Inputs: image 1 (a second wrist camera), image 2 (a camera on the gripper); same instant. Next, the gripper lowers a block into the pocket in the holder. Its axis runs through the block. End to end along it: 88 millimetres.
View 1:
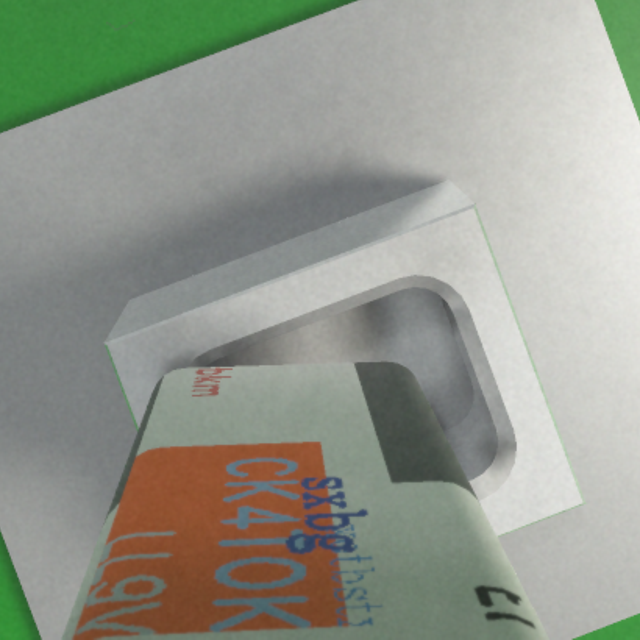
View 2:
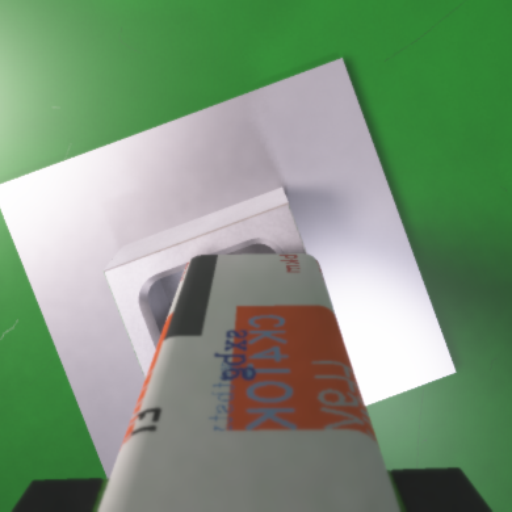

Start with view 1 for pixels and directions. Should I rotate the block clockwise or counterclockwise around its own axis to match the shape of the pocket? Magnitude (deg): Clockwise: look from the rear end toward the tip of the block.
19° counterclockwise
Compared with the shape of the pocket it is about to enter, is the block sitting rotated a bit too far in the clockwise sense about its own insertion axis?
Yes
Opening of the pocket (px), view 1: [346, 424]
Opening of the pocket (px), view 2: [223, 311]
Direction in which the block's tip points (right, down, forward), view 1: [-0.04, 0.04, 1.00]
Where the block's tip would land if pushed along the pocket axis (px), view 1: [287, 454]
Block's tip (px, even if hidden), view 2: [253, 300]
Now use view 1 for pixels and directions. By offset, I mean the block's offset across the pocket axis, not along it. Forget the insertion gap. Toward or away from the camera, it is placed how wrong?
Too far away from the camera
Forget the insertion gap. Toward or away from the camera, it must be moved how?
Toward the camera
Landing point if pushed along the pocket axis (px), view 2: [253, 297]
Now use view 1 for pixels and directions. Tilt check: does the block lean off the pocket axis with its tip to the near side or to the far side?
Far side
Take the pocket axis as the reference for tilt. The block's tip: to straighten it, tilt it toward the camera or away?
Toward, by 3°.
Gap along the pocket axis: 2.5 mm
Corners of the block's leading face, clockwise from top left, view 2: [187, 257], [317, 255], [317, 344], [190, 345]
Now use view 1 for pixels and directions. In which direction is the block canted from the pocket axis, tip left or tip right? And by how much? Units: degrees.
1° left
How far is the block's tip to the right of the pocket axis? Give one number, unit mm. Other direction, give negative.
-7.8
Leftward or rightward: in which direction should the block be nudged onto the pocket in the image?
Rightward
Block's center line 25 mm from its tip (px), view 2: [252, 350]
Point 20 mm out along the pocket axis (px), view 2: [220, 347]
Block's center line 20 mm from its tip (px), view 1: [291, 525]
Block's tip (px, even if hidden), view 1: [287, 462]
